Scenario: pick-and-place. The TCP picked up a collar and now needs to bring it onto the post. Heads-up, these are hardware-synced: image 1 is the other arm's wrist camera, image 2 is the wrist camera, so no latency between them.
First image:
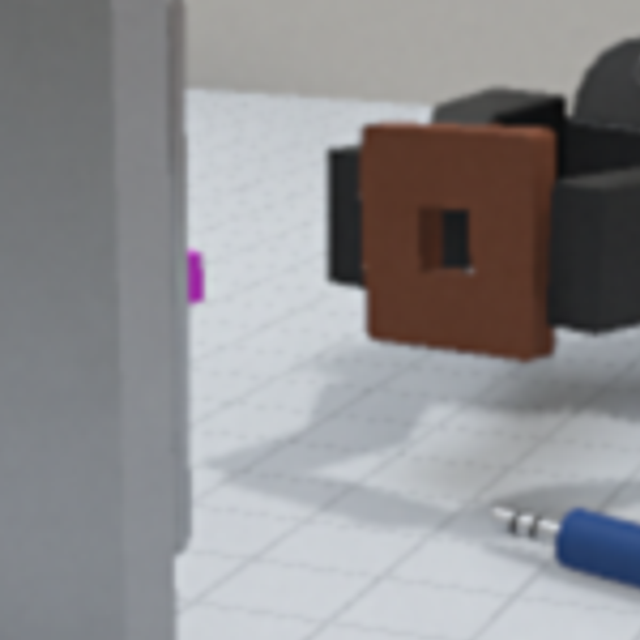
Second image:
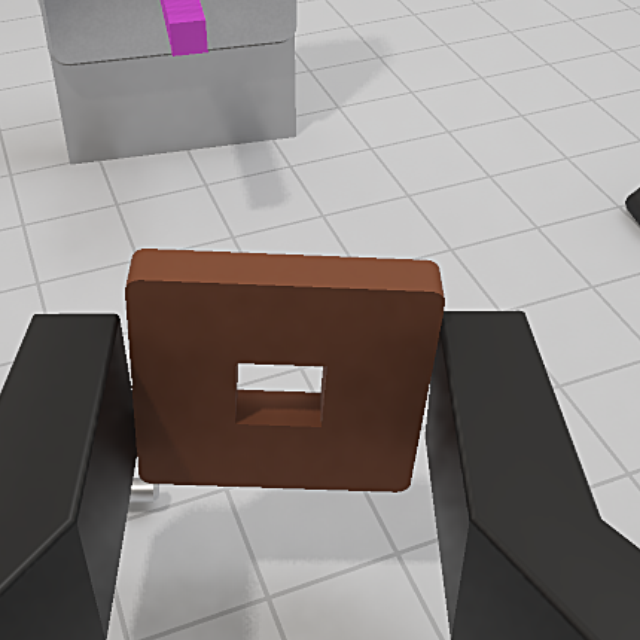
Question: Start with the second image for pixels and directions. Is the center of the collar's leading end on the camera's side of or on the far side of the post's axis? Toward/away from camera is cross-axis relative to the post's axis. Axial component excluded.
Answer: Far side
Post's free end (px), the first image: (182, 273)

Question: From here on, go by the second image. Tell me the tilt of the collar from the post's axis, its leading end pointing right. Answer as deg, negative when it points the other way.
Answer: +11.8

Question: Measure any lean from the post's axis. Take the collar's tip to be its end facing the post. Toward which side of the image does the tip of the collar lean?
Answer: Right
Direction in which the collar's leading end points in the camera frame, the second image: [0.00, -0.61, 0.79]
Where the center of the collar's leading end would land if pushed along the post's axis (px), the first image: (170, 328)
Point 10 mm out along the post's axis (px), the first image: (229, 260)
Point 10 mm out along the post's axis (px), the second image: (196, 66)
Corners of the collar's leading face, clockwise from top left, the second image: (130, 246), (441, 258), (405, 457), (144, 448)
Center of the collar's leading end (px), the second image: (280, 361)
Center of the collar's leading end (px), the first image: (444, 241)
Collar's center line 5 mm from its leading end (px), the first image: (465, 237)
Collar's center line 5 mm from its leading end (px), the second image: (280, 394)

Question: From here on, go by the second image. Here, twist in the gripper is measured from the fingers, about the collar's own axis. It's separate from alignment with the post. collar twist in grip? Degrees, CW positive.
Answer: +3.6°

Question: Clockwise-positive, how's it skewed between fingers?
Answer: +3.6°

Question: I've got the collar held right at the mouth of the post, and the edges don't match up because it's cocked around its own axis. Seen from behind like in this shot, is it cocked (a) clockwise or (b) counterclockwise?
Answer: a

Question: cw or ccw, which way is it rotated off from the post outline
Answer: cw
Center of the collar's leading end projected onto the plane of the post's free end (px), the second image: (203, 73)
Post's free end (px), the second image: (189, 38)

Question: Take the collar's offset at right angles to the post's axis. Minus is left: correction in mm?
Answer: -0.8 mm

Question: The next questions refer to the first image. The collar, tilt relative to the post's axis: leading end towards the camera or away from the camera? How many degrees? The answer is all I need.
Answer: Away, 11.1°

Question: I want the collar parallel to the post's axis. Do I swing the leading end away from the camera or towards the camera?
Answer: Towards
